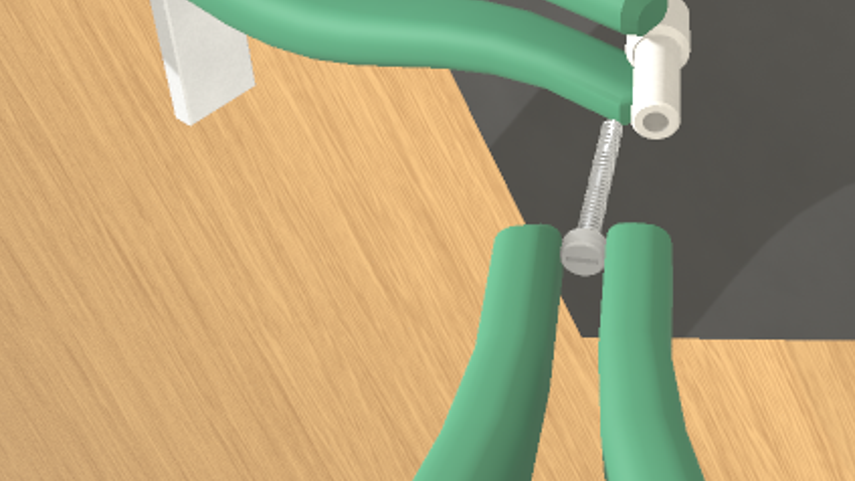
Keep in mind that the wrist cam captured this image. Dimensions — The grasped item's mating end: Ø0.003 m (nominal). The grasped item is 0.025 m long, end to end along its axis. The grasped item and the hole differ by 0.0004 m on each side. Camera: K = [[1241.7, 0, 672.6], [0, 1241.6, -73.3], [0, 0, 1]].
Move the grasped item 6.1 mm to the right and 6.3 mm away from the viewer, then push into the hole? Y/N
No. Tilt the grasped item's back end 6° to the right, pivoting on its tip. Then make that move, and guide it straight in.

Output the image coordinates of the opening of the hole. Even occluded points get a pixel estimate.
(655, 122)

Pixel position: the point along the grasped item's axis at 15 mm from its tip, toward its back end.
(595, 204)

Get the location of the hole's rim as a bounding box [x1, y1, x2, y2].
[642, 112, 668, 132]

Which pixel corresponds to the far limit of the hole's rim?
(655, 132)

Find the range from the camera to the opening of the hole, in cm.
18.4 cm

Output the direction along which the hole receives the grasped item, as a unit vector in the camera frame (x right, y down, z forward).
[0.01, -0.51, 0.86]

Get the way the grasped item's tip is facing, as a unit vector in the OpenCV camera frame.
[0.11, -0.52, 0.85]

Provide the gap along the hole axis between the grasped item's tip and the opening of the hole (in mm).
9.0 mm

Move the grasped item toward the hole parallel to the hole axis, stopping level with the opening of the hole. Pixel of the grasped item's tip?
(615, 86)
